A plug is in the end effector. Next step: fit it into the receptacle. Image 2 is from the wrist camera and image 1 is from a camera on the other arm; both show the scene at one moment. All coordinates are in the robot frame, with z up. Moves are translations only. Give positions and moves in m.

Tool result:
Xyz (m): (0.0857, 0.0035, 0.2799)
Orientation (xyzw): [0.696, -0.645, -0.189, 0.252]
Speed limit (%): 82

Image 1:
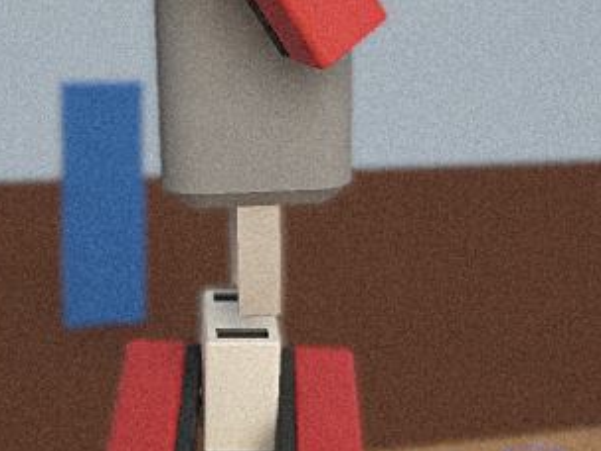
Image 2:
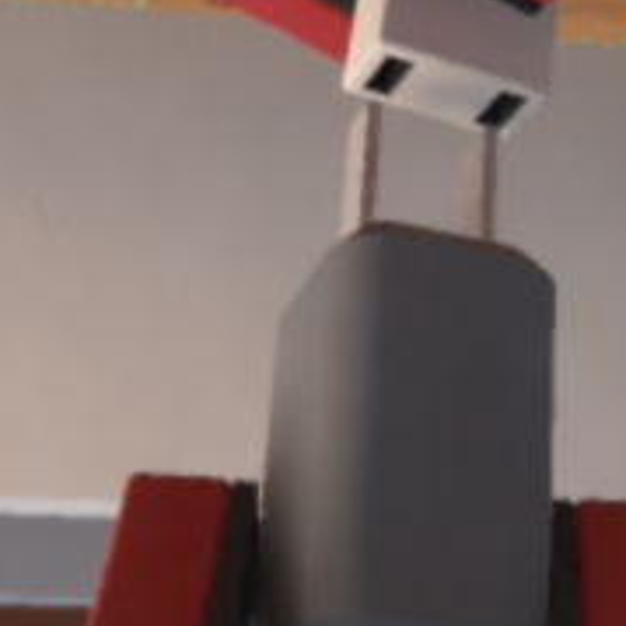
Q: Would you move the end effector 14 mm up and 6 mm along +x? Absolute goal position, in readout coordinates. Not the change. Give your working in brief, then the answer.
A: Now at (0.0857, 0.0035, 0.2799)
Move by (0.0060, 0.0000, 0.0140)
x: 0.0857 + 0.0060 = 0.0917
y: 0.0035 + 0.0000 = 0.0035
z: 0.2799 + 0.0140 = 0.2939
=> (0.0917, 0.0035, 0.2939)
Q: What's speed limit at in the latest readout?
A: 82%
